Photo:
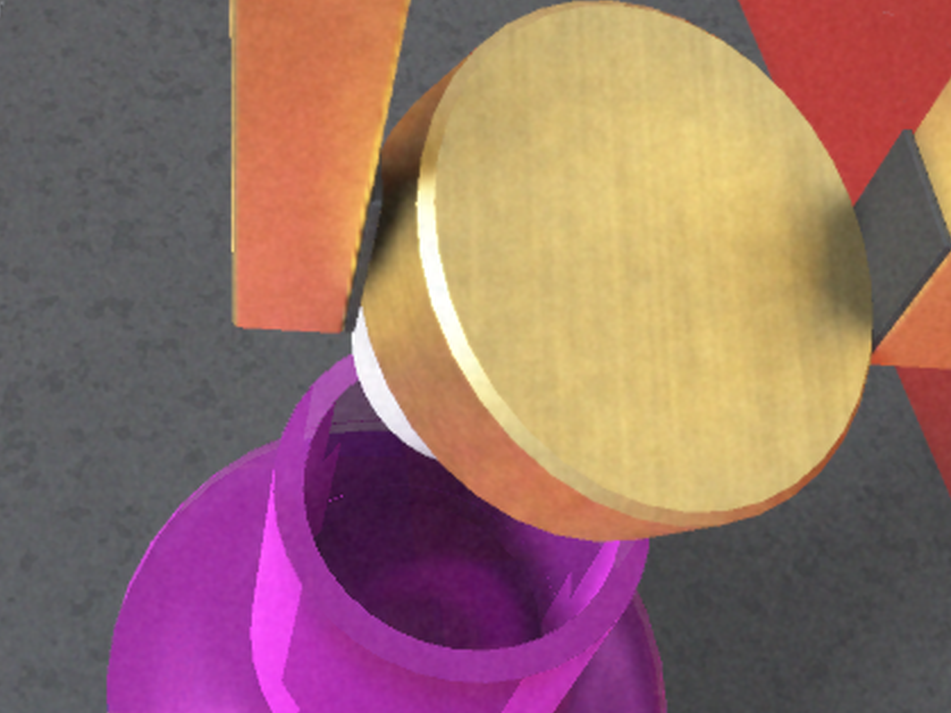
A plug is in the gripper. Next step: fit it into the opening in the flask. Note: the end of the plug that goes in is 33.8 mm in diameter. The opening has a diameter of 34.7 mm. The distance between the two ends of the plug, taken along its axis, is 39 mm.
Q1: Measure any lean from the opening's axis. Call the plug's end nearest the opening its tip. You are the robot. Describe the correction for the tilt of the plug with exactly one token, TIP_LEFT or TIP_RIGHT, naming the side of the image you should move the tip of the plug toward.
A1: TIP_RIGHT

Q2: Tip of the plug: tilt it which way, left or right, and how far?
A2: 22° to the right

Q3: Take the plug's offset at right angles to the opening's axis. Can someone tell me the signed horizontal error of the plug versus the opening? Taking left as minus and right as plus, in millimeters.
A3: -6 mm

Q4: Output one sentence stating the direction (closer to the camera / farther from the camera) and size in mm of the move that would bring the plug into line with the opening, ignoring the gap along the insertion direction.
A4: Move it 14 mm closer to the camera.

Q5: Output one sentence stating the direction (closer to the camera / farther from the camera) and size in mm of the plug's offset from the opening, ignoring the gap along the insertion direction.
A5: The plug is 14 mm farther from the camera.

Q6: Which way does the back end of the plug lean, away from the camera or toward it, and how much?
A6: Toward the camera, 11 degrees.

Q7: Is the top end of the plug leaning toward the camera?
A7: Yes
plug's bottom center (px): (460, 345)
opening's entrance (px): (464, 490)
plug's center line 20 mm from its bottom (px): (553, 300)
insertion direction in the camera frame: [-0.16, 0.63, 0.76]
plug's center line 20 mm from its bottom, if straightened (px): (496, 237)
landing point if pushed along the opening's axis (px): (452, 372)
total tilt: 24 degrees
